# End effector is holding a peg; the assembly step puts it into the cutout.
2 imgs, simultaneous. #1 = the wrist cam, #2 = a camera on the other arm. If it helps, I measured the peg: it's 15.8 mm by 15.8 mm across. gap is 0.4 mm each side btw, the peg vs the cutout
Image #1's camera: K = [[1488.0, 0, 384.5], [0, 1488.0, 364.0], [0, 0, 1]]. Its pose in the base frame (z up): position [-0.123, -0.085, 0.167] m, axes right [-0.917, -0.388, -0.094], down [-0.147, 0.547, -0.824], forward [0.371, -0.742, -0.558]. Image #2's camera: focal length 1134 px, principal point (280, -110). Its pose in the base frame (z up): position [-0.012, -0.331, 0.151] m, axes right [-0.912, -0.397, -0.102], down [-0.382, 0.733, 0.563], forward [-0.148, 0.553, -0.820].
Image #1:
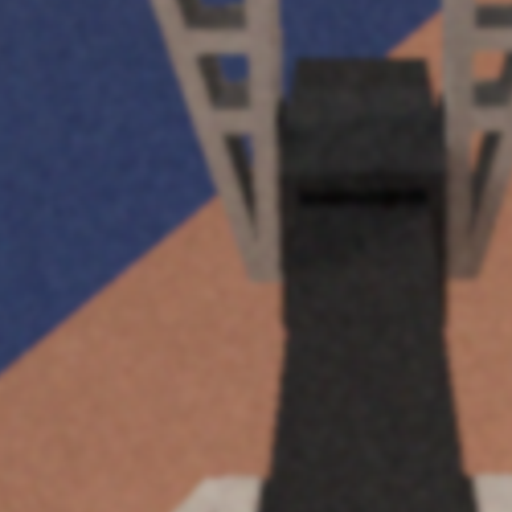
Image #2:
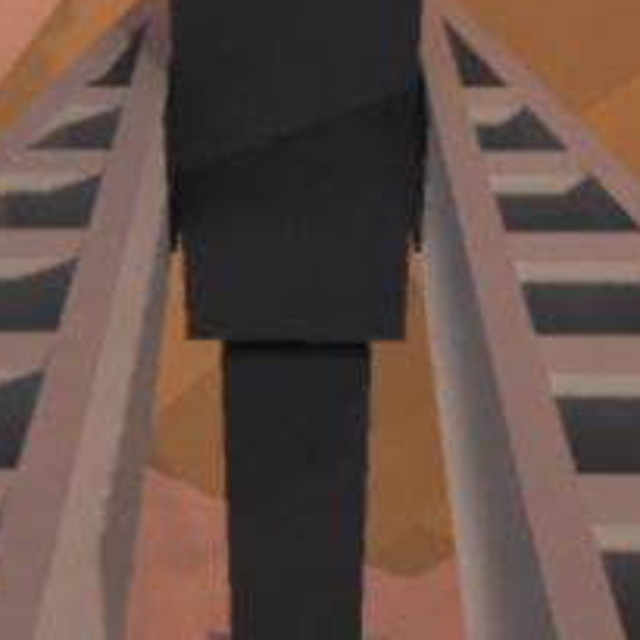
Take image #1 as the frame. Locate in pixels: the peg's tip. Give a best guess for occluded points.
(364, 265)
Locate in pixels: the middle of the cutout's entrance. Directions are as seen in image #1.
(363, 251)
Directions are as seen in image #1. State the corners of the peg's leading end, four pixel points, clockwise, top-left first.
(305, 211), (422, 210), (421, 318), (308, 320)
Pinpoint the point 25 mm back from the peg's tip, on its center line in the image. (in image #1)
(365, 342)
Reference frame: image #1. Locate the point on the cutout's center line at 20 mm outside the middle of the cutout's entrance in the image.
(364, 308)
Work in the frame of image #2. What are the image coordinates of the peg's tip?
(296, 297)
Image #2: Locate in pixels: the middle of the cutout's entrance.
(295, 266)
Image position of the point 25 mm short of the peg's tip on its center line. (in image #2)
(296, 458)
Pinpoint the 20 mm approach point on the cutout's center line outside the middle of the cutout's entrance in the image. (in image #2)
(295, 400)
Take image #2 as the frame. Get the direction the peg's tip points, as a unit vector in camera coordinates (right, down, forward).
[-0.01, -0.91, -0.41]
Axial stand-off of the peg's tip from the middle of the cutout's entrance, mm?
4.6 mm
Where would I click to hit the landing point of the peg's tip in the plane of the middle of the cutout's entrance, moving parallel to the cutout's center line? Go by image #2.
(296, 264)
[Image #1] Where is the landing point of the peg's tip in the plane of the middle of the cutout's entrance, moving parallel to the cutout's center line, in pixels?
(364, 253)
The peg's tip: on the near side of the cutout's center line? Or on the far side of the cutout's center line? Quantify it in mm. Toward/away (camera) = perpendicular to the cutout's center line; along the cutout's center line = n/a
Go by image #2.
0.3 mm to the far side
